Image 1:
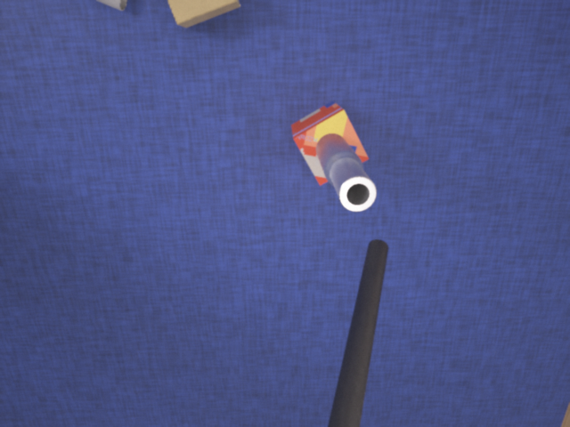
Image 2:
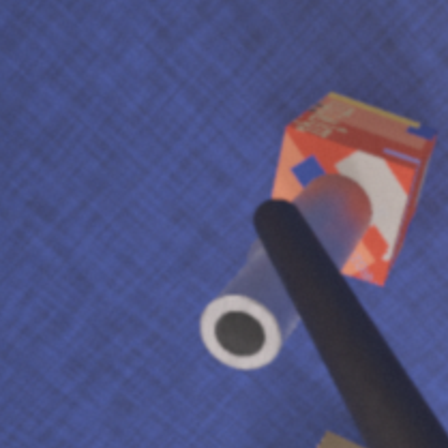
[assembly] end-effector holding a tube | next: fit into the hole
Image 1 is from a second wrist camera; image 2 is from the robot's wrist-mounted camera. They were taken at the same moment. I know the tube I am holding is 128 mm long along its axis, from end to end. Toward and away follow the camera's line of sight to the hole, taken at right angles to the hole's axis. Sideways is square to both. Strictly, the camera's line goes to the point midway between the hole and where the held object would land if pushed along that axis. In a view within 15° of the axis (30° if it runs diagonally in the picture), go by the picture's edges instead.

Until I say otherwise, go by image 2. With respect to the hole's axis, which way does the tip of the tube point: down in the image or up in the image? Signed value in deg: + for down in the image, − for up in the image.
-3
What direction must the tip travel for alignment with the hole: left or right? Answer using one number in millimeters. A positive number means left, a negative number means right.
10.7
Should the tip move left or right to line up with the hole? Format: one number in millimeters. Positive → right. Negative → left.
-10.7
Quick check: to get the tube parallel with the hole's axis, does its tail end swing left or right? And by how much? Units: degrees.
left, 25°
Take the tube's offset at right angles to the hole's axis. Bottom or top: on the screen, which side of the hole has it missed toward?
top
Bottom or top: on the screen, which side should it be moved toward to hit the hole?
bottom
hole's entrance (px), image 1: (358, 194)
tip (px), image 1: (378, 247)
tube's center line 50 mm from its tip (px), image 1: (358, 352)
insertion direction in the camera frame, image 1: [-0.01, -0.37, 0.93]
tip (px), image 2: (277, 221)
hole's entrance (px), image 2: (240, 334)
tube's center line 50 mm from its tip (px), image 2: (349, 343)
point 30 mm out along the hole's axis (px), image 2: (181, 410)
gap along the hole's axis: 1.9 mm
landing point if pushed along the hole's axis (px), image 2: (280, 218)
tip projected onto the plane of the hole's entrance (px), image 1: (377, 244)
